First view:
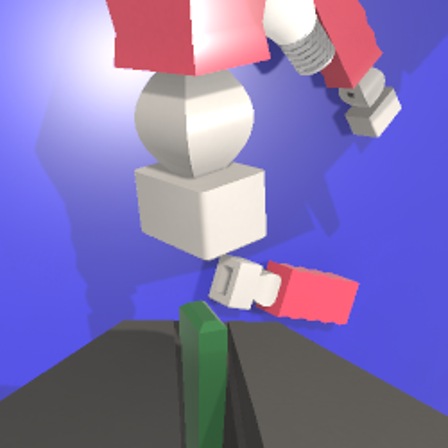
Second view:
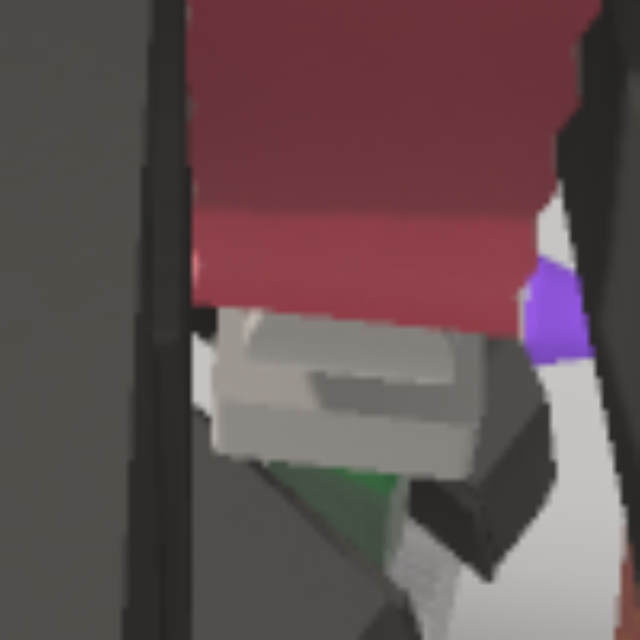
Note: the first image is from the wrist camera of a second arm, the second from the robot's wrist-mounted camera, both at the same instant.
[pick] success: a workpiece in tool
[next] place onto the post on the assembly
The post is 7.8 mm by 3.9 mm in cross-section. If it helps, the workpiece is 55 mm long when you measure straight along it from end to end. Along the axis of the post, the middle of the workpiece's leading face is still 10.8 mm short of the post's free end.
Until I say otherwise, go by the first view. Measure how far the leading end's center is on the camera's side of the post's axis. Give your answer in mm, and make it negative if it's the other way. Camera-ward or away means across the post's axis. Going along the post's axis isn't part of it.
-0.1
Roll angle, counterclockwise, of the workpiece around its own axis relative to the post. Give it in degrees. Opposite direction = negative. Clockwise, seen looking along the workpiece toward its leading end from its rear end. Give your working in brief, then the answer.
Across its leading end, its midline runs from (171, 246) to (231, 223)
Matched to the post, that would run from (165, 242) to (237, 226)
So it's rolled about 19° counterclockwise
Answer: 19
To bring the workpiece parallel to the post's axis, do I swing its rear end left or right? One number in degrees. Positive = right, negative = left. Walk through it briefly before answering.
Leading end at (202, 234)
20 mm back along its center line: (189, 72)
If it were straight, that would be at (202, 71)
The difference has a component of 13.4 px left
At about 8.82 px/mm, that's 13.4 / 8.82 = 1.5 mm
Its rear end leans asin(1.5 / 20) = 4° that way, so its leading end points right
Answer: 4
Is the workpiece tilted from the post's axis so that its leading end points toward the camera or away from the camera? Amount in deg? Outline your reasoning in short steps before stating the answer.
If it were straight, the workpiece would be seen about 69° from end-on
It's seen about 67° from end-on
Its rear end leans 69 - 67 = 2° toward the camera, so its leading end points away from the camera
Answer: away, 2°
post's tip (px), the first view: (202, 310)
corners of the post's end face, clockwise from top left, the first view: (188, 302), (201, 300), (217, 319), (203, 322)
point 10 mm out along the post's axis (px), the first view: (203, 240)
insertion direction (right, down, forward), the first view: [0.02, 0.92, 0.39]
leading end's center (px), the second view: (345, 378)
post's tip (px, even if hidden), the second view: (341, 432)
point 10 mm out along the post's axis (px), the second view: (342, 382)
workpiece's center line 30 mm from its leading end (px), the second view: (368, 128)
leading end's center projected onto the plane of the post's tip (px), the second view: (344, 431)
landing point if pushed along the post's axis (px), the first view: (201, 310)
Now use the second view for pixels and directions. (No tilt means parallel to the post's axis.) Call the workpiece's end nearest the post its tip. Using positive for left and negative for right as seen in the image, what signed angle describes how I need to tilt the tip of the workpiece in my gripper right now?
-2°
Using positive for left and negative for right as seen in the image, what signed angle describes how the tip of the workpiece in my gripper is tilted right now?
2°
